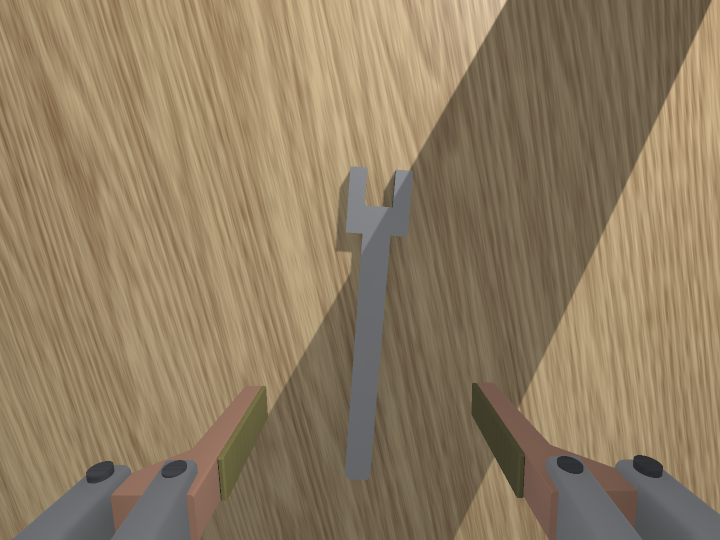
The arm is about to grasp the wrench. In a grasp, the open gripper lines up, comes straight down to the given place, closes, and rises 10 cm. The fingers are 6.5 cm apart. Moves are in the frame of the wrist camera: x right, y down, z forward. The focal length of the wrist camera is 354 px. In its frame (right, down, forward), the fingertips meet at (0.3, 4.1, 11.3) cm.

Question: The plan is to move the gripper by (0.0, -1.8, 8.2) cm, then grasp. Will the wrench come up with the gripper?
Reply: No

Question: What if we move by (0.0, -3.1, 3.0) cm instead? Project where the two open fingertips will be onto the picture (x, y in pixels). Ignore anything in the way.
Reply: (286, 296) and (448, 293)

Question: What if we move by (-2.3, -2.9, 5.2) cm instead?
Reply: (247, 298) and (386, 295)

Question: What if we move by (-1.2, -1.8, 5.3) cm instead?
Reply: (270, 320) and (409, 318)

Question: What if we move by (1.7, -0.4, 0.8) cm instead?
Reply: (322, 381) and (513, 378)

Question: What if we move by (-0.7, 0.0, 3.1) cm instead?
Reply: (269, 373) and (429, 370)

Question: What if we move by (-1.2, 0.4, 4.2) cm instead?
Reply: (266, 375) and (414, 372)

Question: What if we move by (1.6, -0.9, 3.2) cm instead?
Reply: (327, 352) and (486, 349)
